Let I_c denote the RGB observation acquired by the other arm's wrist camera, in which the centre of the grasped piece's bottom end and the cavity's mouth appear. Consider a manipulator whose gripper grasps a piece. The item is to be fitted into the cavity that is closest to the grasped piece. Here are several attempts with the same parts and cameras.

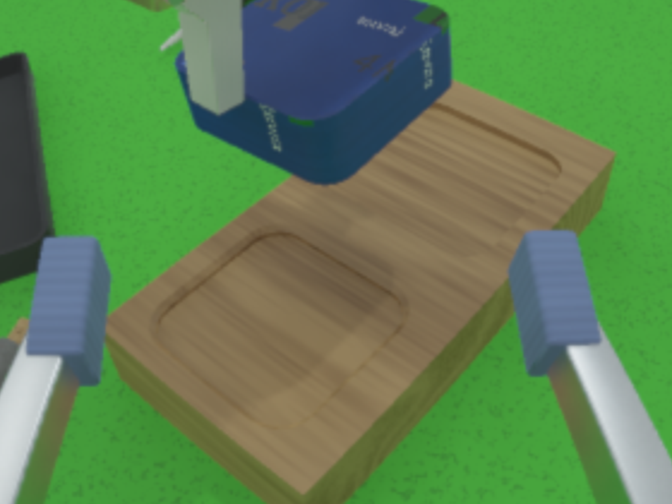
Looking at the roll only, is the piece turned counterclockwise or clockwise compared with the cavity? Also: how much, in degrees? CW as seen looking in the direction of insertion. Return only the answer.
0.0°
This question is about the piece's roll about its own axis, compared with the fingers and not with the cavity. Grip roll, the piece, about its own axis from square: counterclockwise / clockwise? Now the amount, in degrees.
Clockwise, 0.5°
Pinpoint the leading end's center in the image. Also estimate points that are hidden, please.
(322, 98)
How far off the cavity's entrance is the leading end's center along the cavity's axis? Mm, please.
64 mm

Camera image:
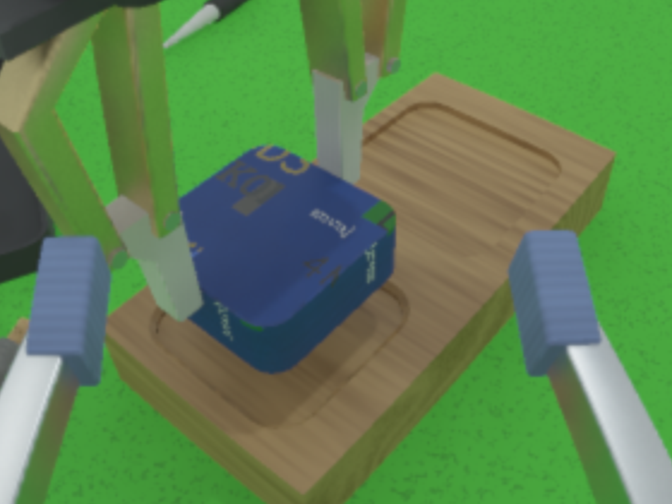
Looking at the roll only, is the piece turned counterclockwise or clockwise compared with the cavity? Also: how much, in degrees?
0.0°
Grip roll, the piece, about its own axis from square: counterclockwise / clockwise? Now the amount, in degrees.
0.0°
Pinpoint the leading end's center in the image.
(272, 274)
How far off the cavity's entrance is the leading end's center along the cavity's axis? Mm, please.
18 mm

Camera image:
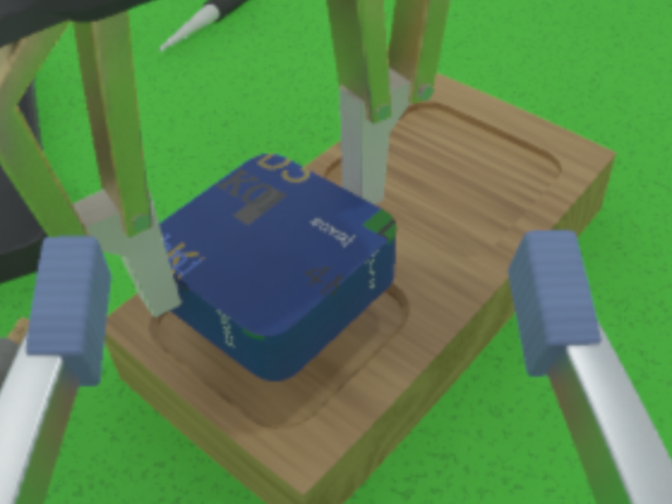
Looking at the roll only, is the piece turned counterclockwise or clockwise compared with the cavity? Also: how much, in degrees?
0.0°
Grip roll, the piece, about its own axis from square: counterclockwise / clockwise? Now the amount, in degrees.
Counterclockwise, 14.2°
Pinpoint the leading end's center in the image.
(274, 282)
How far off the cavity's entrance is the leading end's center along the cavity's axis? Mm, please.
15 mm

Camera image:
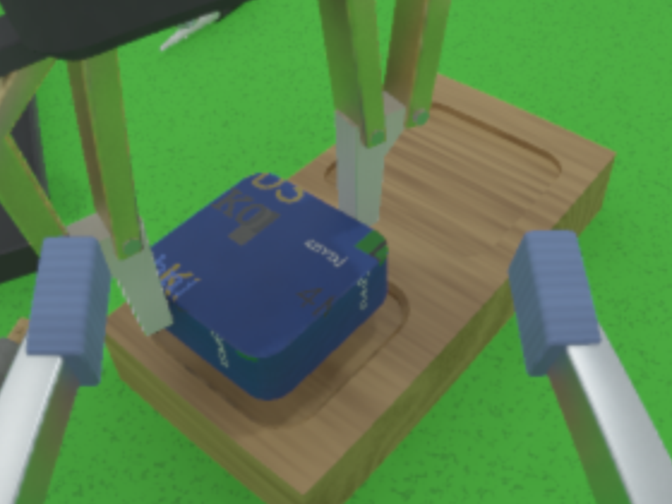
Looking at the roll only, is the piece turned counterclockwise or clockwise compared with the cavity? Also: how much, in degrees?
0.0°
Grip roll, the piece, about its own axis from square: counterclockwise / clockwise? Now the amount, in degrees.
Counterclockwise, 15.9°
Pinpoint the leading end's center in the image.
(268, 301)
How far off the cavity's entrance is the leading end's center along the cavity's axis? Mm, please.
9 mm

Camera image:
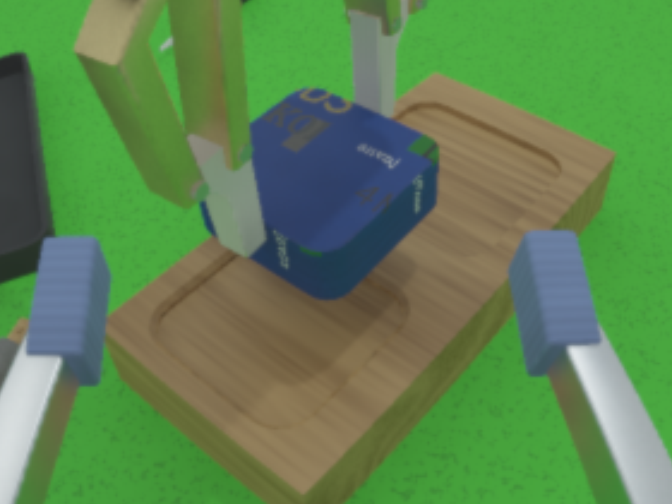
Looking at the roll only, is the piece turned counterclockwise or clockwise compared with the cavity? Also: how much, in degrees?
Counterclockwise, 1.1°
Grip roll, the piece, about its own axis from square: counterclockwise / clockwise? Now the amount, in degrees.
Clockwise, 4.5°
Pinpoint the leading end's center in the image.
(320, 209)
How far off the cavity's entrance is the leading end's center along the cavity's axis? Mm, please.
25 mm
